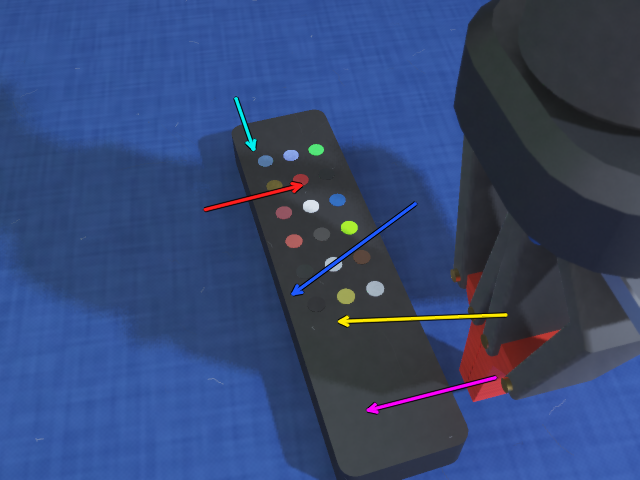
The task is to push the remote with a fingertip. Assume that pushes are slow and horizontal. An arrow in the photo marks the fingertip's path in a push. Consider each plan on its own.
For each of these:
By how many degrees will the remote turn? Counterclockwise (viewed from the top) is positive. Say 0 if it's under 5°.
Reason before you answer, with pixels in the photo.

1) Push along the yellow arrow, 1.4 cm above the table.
Center of mass: [330, 269]
Path: [506, 314] to [339, 321]
Looking along the push, its line passes 2.8 cm left of the center of mass.
Pushing on the left turns it clockwise.
Answer: -22

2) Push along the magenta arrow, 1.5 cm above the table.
Center of mass: [330, 269]
Path: [495, 377] to [368, 410]
Looking along the push, its line passes 6.5 cm left of the center of mass.
Pushing on the left turns it clockwise.
Answer: -21
